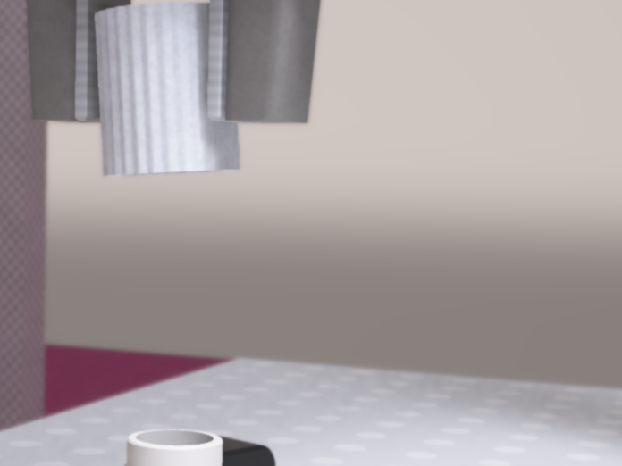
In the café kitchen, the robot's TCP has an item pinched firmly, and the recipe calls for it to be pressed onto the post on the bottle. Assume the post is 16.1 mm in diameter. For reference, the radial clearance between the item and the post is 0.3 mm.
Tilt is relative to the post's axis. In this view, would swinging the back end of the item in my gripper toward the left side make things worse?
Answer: Yes

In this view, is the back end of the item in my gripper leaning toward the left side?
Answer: Yes

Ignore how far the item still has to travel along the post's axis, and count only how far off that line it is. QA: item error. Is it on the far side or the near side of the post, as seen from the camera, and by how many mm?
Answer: Near side, 2.4 mm

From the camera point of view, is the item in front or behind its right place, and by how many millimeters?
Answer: In front, 2.4 mm

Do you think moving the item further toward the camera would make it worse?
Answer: Yes

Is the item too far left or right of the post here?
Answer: left

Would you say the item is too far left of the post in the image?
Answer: Yes

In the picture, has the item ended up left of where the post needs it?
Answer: Yes
